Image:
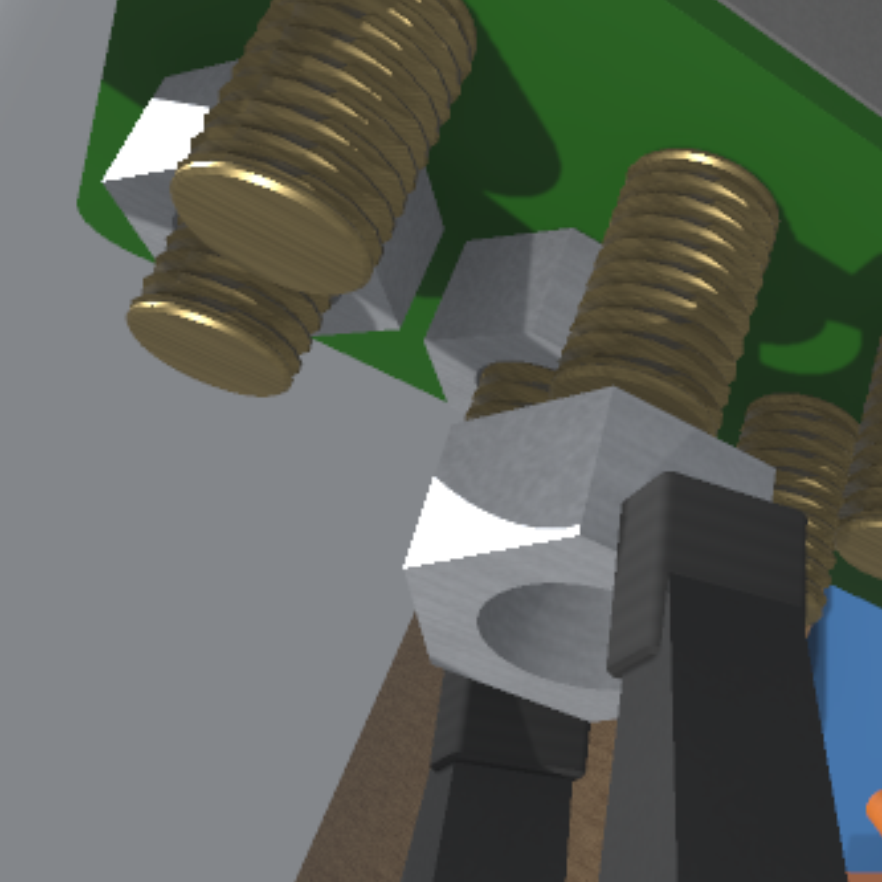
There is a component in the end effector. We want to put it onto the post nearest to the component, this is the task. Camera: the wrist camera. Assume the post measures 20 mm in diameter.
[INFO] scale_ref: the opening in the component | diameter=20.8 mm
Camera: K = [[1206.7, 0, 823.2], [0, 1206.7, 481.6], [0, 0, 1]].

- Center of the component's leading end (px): (616, 498)
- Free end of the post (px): (631, 420)
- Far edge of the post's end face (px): (621, 451)
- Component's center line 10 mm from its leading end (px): (598, 579)
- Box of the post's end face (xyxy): [552, 376, 709, 460]
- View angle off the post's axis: 64°
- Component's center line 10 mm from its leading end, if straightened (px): (588, 585)
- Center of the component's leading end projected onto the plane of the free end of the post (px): (645, 408)
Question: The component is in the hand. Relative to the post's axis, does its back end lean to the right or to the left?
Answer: Right
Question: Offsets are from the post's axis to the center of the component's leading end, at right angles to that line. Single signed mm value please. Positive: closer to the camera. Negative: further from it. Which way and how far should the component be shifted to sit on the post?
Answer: -3.9
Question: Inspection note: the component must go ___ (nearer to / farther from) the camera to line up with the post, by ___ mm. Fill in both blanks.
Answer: Farther from, 3.9 mm
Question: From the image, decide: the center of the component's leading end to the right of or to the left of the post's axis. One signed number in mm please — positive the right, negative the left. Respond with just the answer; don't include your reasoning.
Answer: 1.1
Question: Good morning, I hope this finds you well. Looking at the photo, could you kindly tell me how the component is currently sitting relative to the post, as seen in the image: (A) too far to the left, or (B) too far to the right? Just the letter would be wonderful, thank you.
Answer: B
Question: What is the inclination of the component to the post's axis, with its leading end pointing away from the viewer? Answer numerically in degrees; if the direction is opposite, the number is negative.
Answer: 13
